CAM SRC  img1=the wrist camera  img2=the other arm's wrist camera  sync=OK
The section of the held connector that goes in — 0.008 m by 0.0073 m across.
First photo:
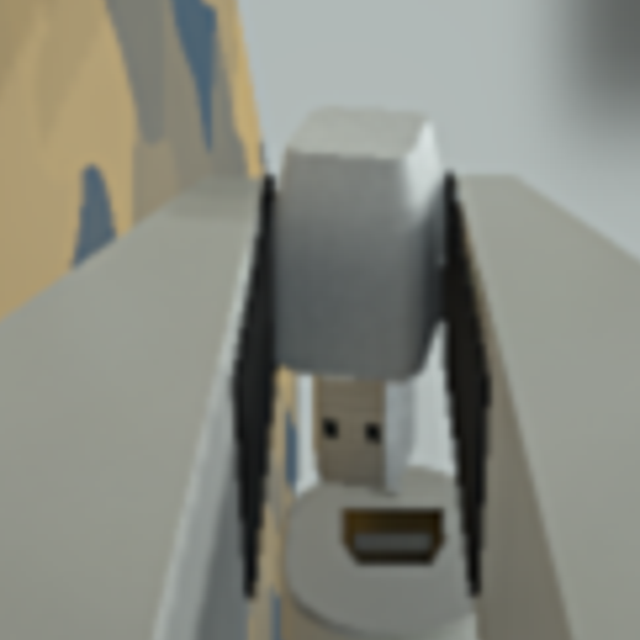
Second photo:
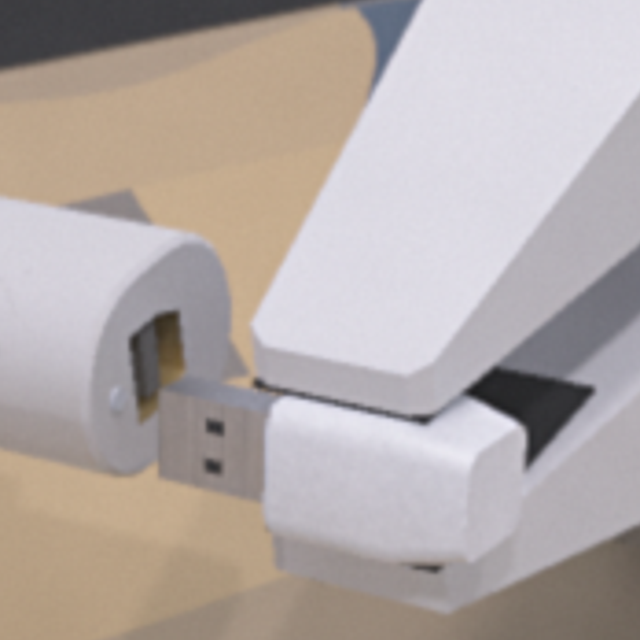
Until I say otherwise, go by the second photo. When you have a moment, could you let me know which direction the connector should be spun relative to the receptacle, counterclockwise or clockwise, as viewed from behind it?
Counterclockwise
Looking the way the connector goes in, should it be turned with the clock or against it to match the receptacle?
Against it
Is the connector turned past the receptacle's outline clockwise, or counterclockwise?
clockwise
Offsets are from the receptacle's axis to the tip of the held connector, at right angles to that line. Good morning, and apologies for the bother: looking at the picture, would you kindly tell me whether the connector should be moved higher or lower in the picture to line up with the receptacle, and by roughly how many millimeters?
Higher, by 5 mm
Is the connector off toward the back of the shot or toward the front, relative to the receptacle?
Toward the front
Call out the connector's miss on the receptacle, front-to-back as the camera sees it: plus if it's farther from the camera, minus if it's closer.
-2 mm
